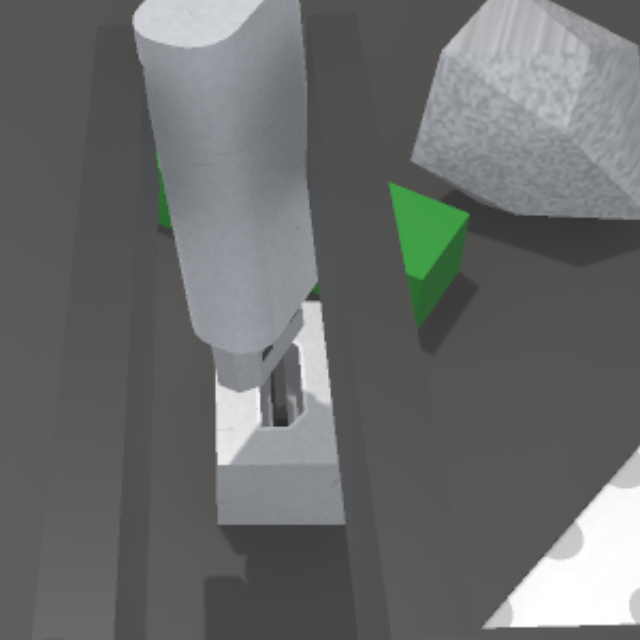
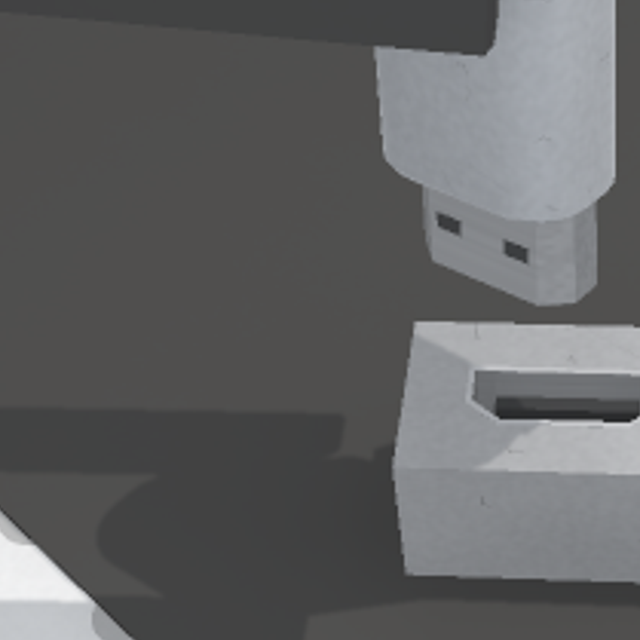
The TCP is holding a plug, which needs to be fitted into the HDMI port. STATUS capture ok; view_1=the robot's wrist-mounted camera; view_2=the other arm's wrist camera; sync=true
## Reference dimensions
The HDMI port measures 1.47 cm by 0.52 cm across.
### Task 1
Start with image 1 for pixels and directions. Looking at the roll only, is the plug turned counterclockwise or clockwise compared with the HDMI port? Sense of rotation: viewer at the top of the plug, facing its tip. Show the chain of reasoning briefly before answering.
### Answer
Across its tip, its midline runs from [249, 343] to [284, 356]
Matched to the HDMI port, that would run from [247, 351] to [286, 347]
So it's rolled about 32° clockwise
Answer: Clockwise
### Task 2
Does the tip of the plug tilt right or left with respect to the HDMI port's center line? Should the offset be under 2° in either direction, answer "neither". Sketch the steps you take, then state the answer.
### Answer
Tip at [266, 349]
30 mm back along its center line: [238, 153]
If it were straight, that would be at [274, 151]
The difference has a component of 36.0 px left
At about 10.15 px/mm, that's 36.0 / 10.15 = 3.5 mm
Its top leans asin(3.5 / 30) = 7° that way, so its tip points right
Answer: Right
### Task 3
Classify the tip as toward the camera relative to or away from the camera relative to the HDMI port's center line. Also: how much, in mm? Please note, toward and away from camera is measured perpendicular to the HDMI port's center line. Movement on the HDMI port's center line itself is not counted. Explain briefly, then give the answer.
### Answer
Image 1: tip at [266, 349], HDMI port at [280, 379]
Image 2: tip at [503, 270], HDMI port at [566, 396]
Let g be the gap along the axis, d the offset away from image 1's camera, and s the offset to the right in image 1
s ≈ -1.7 mm
In image 1 it looks 3.2 mm out along the axis: 0.63 g + 0.78 d + 0.01 s = 3.2
In image 2 it looks 9.6 mm out along the axis: 0.7 g - 0.13 d - 0.7 s = 9.6
Solving: g = 11.1 mm, d = -4.9 mm
Answer: 4.9 mm toward
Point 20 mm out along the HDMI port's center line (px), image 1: [285, 266]
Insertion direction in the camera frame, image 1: [0.03, 0.71, 0.70]
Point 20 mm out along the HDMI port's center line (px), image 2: [558, 198]
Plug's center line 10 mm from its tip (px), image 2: [498, 156]
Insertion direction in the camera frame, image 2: [0.04, 0.62, 0.78]
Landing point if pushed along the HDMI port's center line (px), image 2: [509, 375]
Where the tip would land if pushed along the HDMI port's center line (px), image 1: [264, 408]
